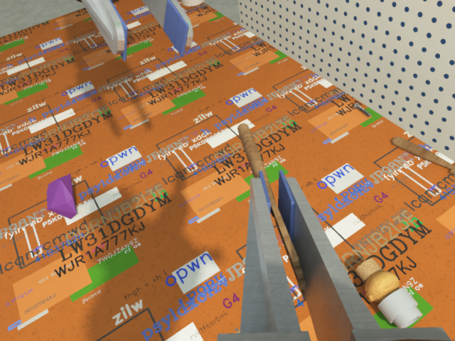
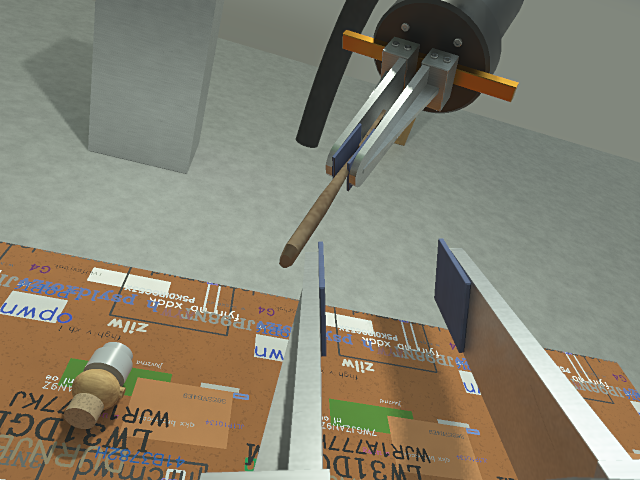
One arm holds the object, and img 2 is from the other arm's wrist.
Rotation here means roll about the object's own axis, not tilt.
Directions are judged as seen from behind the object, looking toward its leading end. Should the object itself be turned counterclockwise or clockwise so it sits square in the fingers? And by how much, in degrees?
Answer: 16° clockwise

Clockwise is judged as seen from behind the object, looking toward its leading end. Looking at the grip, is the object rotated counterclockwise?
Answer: Yes

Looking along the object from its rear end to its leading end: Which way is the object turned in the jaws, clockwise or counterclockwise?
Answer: Counterclockwise

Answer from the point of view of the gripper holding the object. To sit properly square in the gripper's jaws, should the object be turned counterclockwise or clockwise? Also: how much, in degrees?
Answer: 16° clockwise
